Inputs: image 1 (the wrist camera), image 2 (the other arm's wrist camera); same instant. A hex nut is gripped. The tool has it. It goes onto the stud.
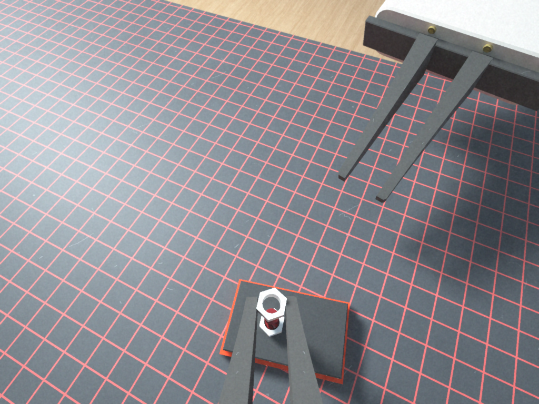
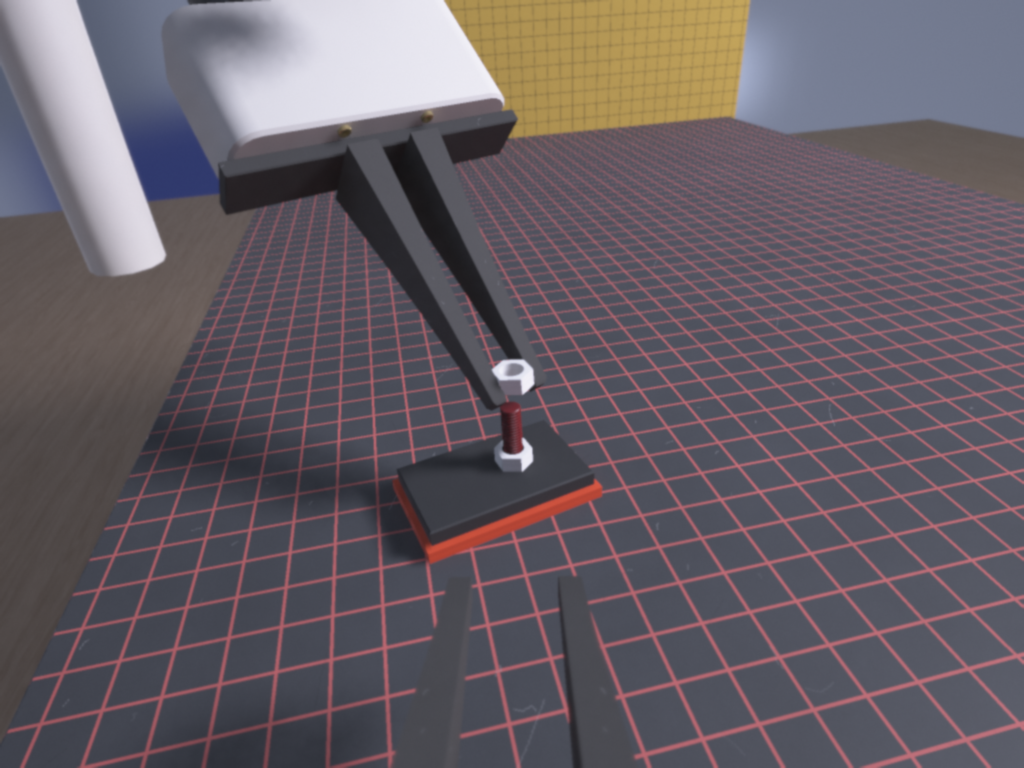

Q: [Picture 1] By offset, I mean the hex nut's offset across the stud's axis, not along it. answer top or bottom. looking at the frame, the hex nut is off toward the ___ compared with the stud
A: top
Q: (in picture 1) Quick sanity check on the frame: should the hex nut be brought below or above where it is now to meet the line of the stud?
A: Below
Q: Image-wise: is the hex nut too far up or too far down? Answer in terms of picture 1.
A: Too far up
